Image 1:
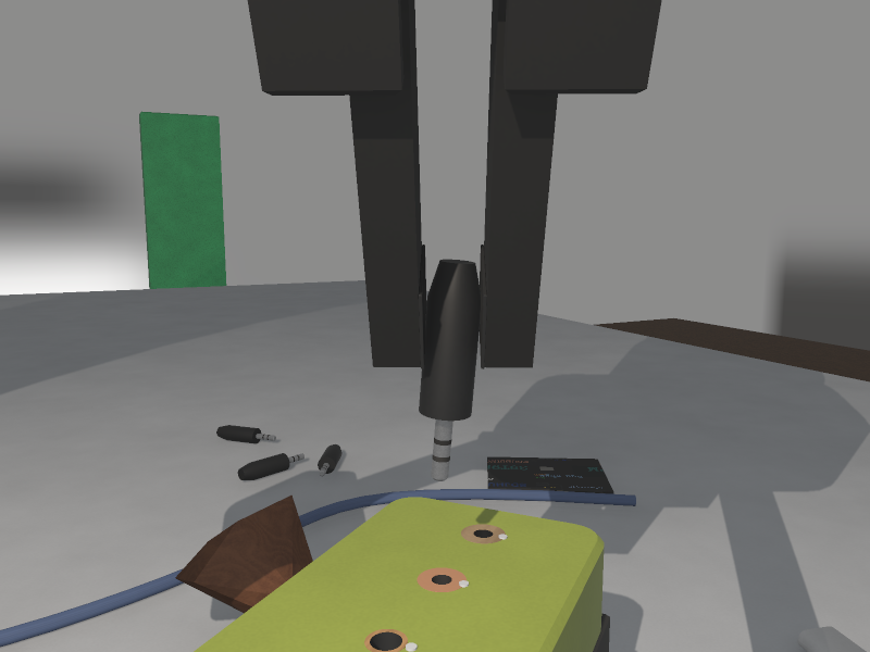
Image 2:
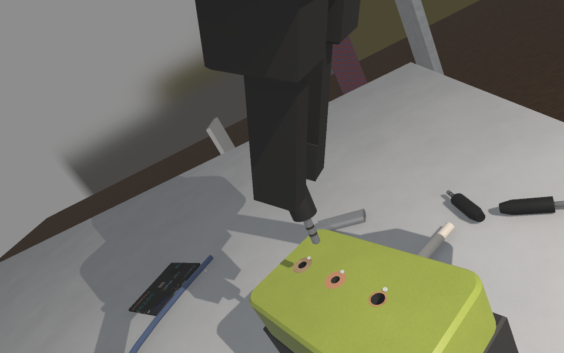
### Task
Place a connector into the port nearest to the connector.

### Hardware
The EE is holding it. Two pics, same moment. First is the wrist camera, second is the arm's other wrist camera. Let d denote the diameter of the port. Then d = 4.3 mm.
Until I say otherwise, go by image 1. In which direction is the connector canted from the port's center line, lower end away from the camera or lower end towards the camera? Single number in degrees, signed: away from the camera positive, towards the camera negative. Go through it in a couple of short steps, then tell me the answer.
If it were straight, the connector would be seen about 70° from end-on
It's seen about 67° from end-on
Its rear end leans 70 - 67 = 3° towards the camera, so its lower end points away from the camera
Final answer: 3
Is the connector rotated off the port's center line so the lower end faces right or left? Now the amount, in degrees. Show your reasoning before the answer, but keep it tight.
Lower end at (439, 478)
30 mm back along its center line: (451, 332)
If it were straight, that would be at (439, 330)
The difference has a component of 12.3 px right
At about 5.18 px/mm, that's 12.3 / 5.18 = 2.4 mm
Its rear end leans asin(2.4 / 30) = 5° that way, so its lower end points left
Final answer: left, 5°
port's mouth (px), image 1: (441, 579)
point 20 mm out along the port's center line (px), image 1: (441, 487)
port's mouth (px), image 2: (335, 279)
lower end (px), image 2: (316, 242)
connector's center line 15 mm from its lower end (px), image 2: (303, 212)
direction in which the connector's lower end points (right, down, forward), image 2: [0.38, 0.86, 0.33]
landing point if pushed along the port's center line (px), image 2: (338, 280)
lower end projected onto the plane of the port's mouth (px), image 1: (439, 583)
